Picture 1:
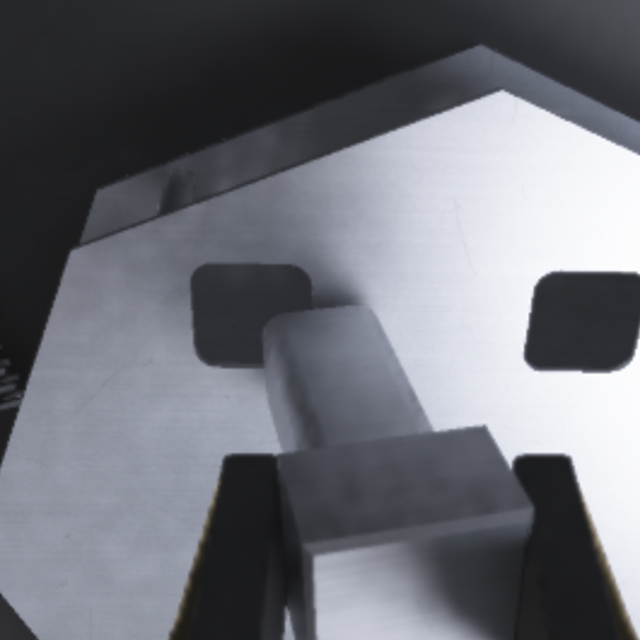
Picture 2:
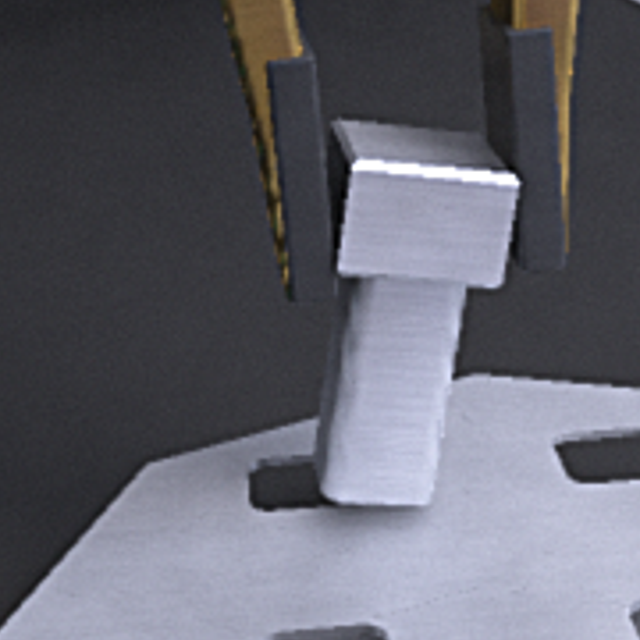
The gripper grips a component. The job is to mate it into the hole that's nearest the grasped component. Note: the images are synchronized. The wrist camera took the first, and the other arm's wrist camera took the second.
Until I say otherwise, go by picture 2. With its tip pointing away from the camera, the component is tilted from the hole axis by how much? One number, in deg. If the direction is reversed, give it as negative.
-2
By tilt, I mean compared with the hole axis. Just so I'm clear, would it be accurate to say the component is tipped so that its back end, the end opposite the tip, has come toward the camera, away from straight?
No
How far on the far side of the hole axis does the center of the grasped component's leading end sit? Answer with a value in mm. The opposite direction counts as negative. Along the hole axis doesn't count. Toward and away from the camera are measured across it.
-5.4
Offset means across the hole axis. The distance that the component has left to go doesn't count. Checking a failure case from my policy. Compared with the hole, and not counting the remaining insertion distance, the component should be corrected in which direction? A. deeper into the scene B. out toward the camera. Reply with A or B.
A
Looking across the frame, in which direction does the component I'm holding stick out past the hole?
To the right.
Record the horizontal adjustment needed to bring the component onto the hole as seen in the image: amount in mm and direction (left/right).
11.2 mm left
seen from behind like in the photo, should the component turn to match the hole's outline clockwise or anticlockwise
clockwise
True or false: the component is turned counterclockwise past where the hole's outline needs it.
True
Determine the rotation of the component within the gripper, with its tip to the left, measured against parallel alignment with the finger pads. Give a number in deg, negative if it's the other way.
+13
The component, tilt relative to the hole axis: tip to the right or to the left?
Left
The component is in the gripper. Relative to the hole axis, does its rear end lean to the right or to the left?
Right
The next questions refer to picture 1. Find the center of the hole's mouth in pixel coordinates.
(252, 317)
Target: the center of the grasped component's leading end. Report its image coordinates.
(320, 356)
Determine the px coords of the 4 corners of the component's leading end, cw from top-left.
(267, 318), (369, 306), (369, 392), (273, 404)
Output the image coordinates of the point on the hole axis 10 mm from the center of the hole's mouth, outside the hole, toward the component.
(248, 350)
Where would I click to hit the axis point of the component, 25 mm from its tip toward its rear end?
(354, 446)
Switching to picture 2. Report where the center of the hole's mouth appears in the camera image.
(303, 480)
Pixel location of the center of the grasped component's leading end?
(370, 483)
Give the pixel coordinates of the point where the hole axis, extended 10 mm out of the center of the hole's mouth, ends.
(300, 427)
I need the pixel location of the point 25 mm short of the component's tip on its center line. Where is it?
(391, 344)
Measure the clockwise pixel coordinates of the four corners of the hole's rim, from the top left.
(246, 459), (353, 450), (363, 503), (249, 513)
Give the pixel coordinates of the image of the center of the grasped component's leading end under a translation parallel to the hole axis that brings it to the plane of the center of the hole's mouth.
(370, 492)
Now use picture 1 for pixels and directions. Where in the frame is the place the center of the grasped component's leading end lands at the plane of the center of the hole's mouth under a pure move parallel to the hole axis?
(320, 351)
